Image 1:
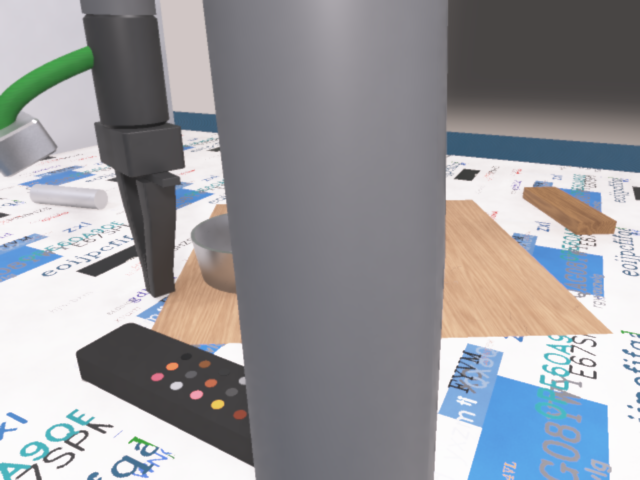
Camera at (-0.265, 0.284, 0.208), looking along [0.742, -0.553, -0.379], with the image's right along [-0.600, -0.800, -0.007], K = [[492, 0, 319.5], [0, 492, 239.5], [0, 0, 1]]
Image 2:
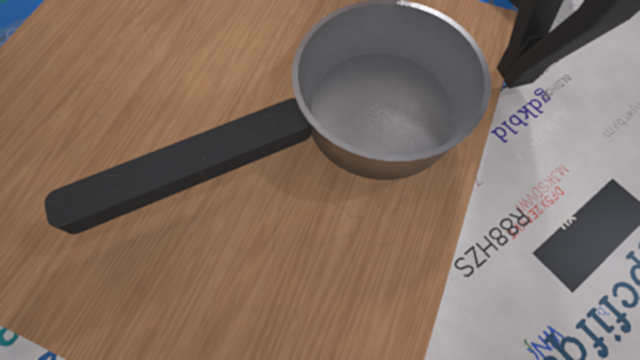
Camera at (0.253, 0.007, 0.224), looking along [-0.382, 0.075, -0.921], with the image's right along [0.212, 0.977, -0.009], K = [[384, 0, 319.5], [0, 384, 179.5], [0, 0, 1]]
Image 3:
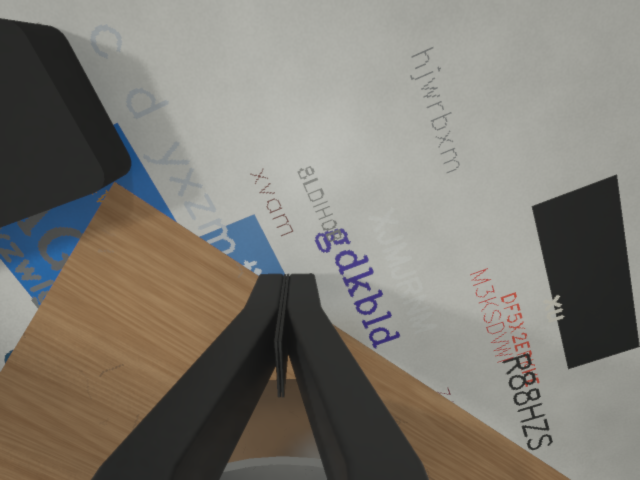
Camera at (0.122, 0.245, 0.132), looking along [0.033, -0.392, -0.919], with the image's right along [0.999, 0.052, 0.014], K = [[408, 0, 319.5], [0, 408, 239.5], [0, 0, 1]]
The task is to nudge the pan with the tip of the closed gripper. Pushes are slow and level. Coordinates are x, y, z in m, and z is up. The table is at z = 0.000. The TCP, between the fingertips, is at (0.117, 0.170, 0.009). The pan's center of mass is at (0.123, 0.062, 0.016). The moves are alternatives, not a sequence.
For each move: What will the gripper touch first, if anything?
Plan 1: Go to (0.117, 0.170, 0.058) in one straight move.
Nothing
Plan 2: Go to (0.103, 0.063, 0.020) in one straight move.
The pan
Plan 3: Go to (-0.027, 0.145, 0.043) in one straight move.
Nothing
